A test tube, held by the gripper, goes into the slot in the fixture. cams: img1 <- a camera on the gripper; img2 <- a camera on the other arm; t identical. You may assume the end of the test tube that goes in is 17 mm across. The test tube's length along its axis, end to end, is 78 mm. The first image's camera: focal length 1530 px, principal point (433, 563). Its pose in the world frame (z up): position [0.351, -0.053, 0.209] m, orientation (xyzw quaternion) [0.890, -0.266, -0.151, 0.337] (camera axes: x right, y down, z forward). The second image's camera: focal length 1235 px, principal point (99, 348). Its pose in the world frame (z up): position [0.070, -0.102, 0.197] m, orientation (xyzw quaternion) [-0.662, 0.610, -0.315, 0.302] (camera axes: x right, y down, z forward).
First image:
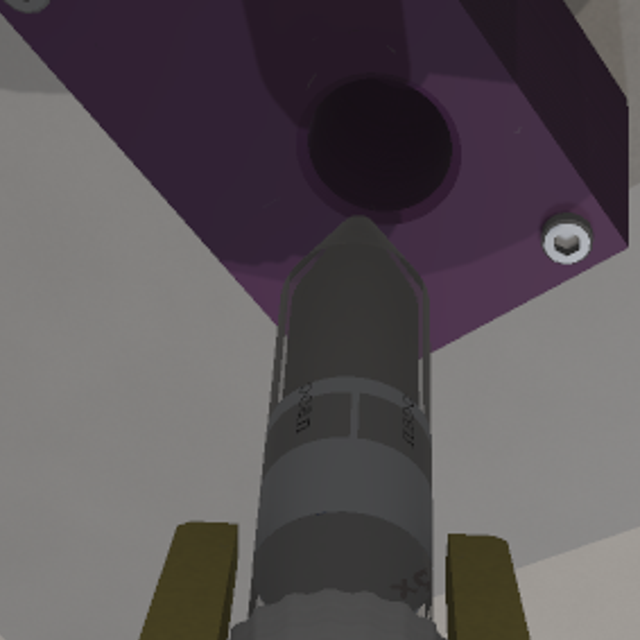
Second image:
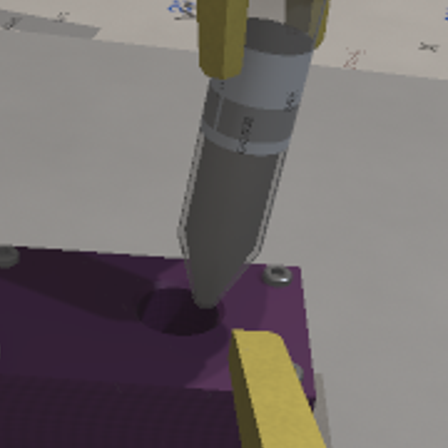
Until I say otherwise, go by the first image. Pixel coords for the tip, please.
(358, 230)
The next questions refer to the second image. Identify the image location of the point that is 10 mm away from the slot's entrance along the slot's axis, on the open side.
(182, 268)
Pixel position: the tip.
(204, 303)
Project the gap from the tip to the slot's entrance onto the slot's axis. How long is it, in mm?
6 mm
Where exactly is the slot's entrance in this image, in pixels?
(178, 306)
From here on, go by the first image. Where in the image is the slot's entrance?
(378, 151)
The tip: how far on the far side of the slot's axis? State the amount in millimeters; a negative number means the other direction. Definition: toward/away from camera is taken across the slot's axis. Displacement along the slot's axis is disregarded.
+8
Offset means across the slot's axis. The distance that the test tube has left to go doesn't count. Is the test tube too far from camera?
Yes
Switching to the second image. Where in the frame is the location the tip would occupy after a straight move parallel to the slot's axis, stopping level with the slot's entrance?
(201, 325)
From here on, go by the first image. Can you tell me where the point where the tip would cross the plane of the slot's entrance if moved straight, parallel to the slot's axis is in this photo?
(364, 206)
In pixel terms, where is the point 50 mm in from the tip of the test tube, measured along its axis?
(345, 519)
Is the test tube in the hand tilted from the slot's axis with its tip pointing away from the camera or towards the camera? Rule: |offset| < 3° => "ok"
ok
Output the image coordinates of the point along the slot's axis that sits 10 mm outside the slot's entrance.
(368, 194)
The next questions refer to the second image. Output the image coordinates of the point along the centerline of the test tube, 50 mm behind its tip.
(258, 76)
